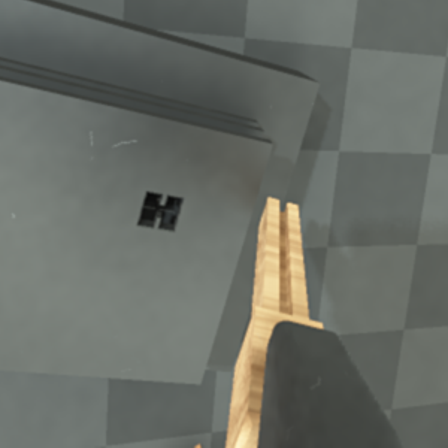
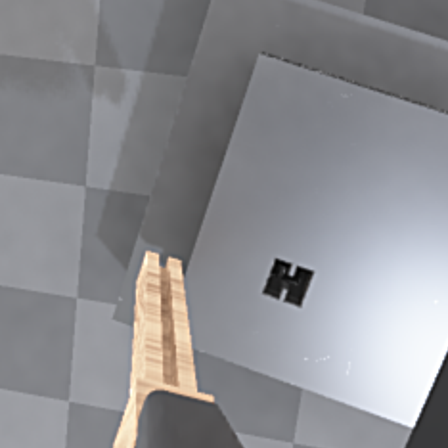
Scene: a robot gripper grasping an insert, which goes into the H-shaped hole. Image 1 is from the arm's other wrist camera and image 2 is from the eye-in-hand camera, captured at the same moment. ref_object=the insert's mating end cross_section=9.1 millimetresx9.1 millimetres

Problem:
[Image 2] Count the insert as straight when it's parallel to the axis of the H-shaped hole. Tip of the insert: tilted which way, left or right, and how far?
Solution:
11° to the left
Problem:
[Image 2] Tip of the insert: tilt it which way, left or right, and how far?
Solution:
11° to the right
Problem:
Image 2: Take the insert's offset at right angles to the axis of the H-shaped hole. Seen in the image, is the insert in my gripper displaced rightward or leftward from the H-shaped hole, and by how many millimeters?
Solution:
Leftward, 33.9 mm
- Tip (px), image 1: (278, 214)
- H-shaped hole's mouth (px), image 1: (160, 212)
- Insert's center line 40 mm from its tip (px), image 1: (278, 287)
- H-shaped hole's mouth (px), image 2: (288, 282)
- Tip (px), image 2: (158, 270)
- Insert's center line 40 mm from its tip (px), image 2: (161, 354)
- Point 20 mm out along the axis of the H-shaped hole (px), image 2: (290, 318)
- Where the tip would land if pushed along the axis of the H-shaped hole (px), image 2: (161, 265)
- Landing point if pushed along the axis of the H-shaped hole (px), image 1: (276, 209)
